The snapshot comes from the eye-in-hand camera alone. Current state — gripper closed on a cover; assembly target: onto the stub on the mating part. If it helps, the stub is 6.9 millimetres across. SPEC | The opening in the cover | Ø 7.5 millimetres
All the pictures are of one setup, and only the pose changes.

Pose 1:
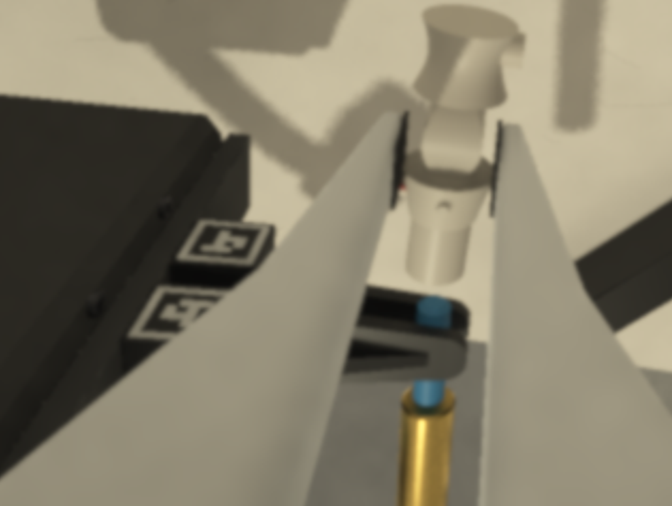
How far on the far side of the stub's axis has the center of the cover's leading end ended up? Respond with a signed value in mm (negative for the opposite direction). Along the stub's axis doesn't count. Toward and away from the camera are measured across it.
-3
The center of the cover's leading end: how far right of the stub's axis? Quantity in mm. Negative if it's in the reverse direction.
0
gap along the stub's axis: 10 mm

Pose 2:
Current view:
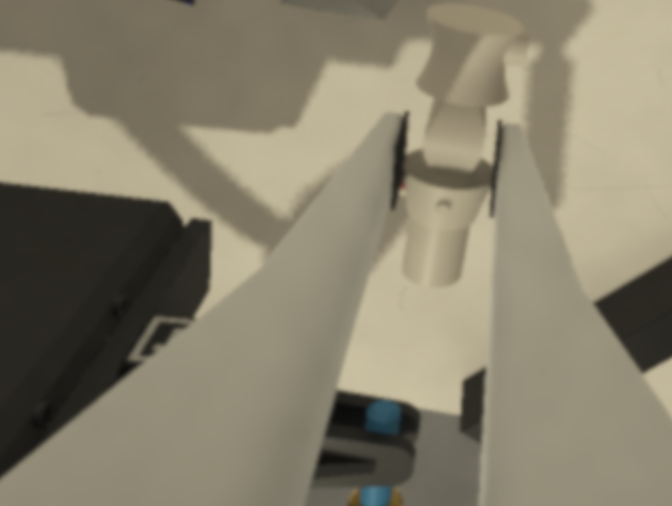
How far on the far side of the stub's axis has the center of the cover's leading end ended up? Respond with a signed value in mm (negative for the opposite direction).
1
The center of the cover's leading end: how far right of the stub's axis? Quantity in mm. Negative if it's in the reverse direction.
7
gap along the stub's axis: 34 mm

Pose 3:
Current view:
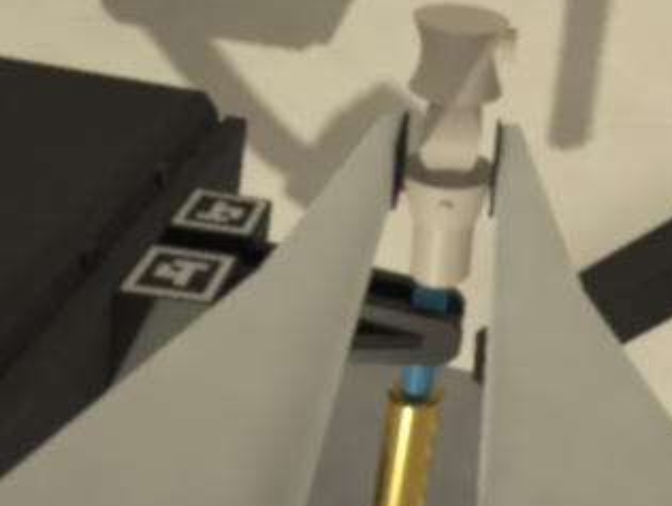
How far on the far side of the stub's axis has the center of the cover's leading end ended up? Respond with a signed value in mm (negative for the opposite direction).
-3
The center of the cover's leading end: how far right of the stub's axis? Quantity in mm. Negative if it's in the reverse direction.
1
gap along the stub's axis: 5 mm

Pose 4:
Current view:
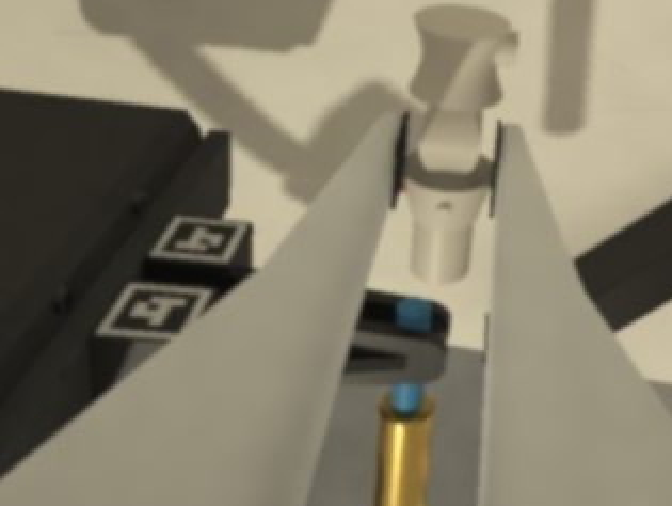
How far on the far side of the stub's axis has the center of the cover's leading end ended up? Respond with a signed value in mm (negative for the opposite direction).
1
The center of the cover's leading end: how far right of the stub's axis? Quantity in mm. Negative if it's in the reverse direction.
4
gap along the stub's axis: 8 mm

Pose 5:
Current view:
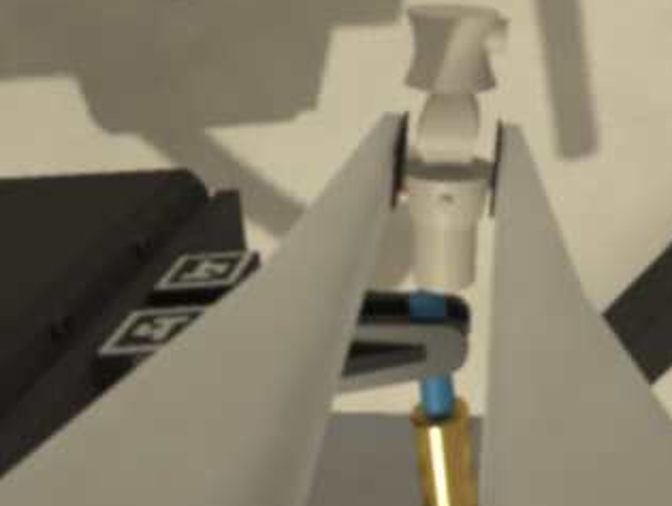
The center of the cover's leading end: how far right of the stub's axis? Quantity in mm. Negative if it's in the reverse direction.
4
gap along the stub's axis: 2 mm

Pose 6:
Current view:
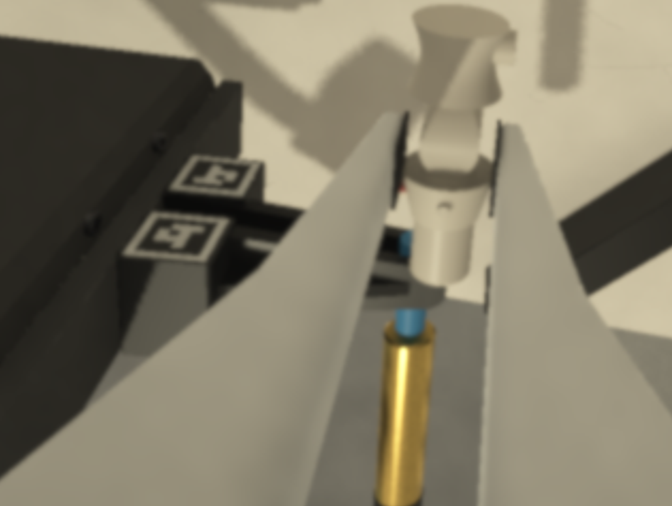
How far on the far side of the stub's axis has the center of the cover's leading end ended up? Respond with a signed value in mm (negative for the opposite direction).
-16
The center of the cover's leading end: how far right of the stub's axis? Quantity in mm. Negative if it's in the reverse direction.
5
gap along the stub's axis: 3 mm

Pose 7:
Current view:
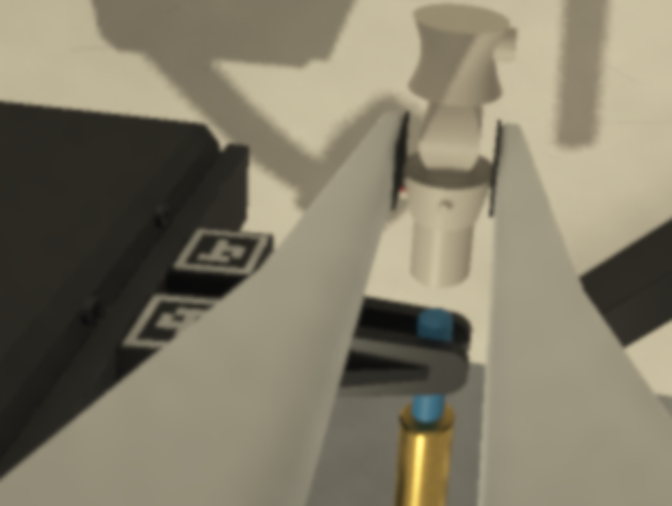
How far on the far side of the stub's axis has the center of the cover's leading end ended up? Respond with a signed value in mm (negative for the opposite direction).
0
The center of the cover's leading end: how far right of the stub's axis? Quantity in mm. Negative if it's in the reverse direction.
0
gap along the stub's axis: 10 mm
